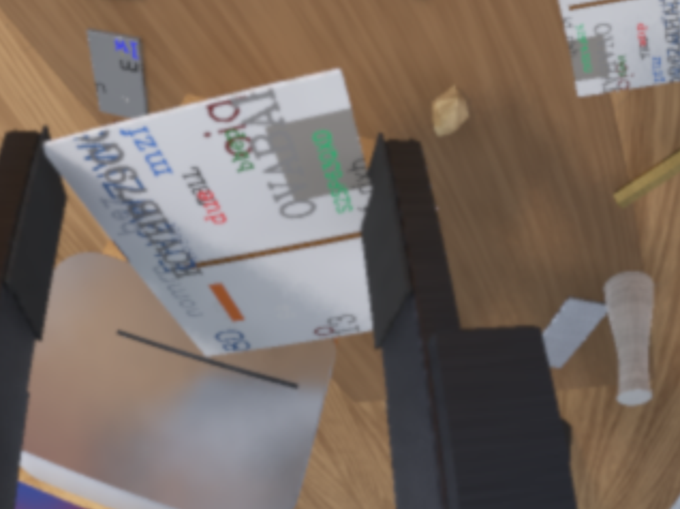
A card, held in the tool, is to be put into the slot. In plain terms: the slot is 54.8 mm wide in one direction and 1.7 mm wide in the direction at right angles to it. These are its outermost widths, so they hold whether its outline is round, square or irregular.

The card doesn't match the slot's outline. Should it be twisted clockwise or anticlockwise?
clockwise
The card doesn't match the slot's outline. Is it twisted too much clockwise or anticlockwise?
anticlockwise
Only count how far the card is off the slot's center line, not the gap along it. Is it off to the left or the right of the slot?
right
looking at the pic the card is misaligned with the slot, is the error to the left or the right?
to the right
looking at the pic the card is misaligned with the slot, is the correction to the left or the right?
to the left
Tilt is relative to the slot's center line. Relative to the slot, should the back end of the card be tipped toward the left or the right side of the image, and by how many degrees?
Toward the right side, 21 degrees
